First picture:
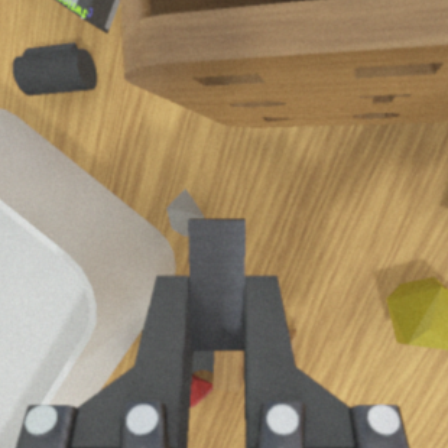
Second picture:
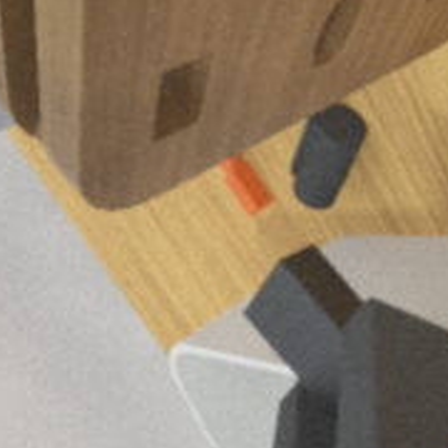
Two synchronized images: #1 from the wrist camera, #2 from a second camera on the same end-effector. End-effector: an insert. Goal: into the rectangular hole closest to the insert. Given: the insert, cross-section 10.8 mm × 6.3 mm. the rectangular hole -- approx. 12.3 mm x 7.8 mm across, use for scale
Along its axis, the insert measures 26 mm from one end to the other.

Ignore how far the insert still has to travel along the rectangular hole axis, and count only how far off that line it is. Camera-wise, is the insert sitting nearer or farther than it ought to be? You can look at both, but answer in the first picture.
nearer
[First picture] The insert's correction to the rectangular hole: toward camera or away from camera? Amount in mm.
Away from camera, 6 mm.
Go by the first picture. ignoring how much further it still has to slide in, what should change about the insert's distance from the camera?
make it farther
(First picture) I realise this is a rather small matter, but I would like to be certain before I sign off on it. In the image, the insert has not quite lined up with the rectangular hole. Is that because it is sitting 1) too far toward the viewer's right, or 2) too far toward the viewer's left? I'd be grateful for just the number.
2
